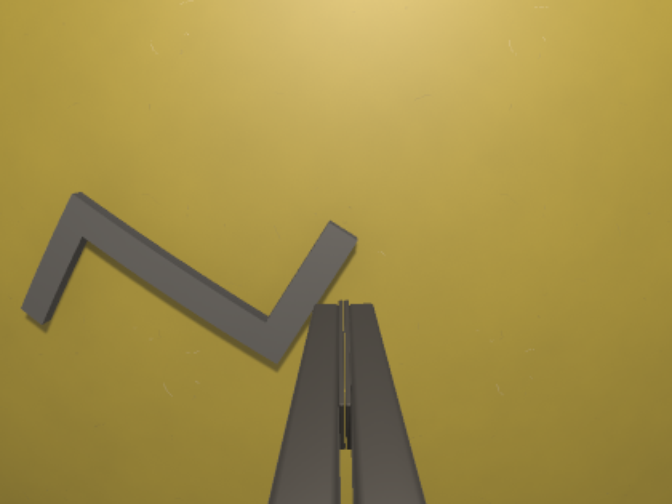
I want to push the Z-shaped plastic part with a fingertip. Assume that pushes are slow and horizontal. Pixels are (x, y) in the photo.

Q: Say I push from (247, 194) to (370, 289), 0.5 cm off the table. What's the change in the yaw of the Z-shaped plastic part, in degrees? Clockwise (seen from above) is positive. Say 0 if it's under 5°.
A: 16
